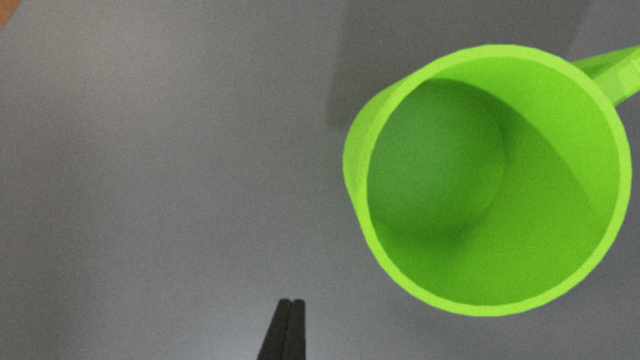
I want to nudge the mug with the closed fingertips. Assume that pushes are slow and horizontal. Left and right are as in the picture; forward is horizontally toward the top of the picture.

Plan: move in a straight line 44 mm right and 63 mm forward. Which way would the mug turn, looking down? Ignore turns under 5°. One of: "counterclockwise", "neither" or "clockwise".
clockwise
